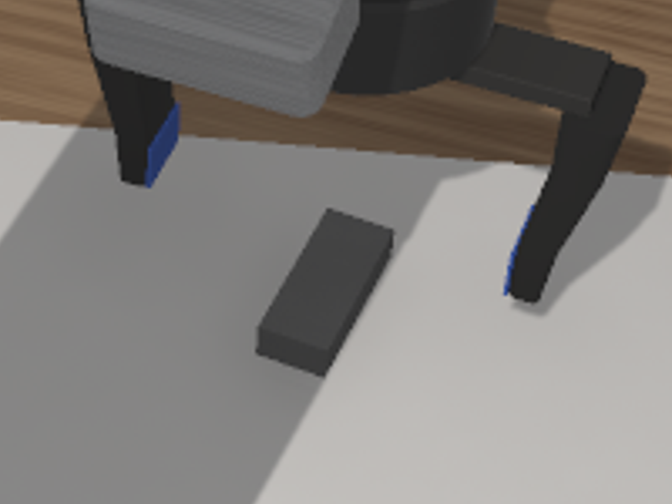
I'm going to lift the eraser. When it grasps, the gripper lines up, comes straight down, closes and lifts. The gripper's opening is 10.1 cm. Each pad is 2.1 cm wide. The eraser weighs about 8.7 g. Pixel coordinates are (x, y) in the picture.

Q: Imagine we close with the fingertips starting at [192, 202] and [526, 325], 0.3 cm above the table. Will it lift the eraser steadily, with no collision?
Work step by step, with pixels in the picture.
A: Way in: clear.
The fingers overlap it by 0.8 cm from their tips.
Width at the pads: 1.9 cm
Once gripped, the pads press on it head-on.
Weight: about 8.7 g
Center of mass: [326, 290], 1.7 cm horizontally from the middle of where it's gripped
The pads can hold that.
Answer: Yes
